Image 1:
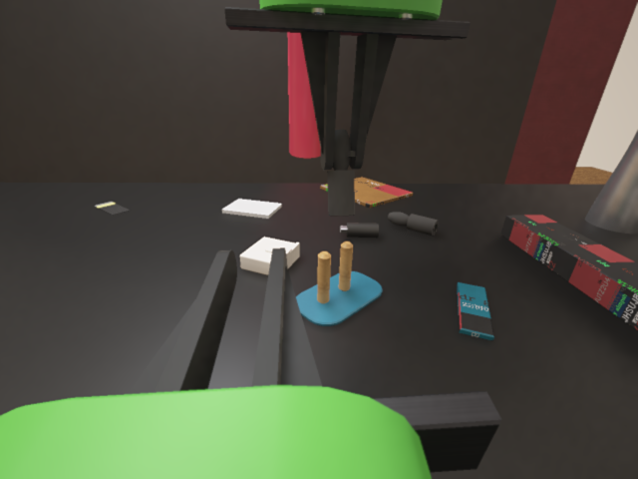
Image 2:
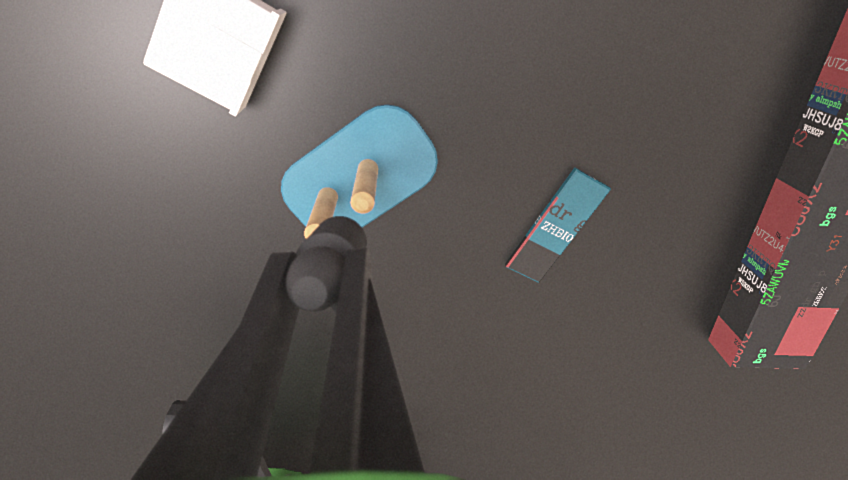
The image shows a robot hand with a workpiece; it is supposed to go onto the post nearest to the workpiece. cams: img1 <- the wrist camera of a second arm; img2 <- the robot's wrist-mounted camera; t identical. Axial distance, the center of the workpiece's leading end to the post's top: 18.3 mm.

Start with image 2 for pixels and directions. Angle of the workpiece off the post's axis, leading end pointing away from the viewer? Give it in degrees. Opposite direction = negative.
16
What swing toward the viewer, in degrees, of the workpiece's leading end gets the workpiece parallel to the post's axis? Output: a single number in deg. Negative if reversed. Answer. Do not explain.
16
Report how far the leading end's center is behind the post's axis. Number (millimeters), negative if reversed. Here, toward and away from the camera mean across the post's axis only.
3.3
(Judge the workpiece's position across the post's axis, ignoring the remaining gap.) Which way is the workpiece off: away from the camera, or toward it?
away
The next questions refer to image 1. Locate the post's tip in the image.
(347, 243)
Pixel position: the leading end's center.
(341, 214)
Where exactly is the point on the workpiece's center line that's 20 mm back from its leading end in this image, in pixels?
(340, 176)
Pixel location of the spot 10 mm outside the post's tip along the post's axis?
(348, 226)
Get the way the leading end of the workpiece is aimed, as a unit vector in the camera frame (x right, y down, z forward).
[0.03, 0.98, 0.17]
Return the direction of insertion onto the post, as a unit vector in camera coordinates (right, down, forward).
[-0.02, 0.90, 0.44]
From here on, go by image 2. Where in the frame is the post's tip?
(362, 205)
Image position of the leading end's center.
(340, 241)
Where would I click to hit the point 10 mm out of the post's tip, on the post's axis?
(359, 220)
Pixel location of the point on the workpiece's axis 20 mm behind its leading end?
(328, 260)
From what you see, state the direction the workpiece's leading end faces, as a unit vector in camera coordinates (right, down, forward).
[-0.04, -0.20, 0.98]
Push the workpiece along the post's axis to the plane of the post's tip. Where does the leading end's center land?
(346, 212)
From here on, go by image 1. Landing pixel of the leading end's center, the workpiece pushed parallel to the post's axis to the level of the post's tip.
(339, 245)
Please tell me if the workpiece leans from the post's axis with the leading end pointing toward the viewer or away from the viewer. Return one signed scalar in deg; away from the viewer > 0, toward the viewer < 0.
-16
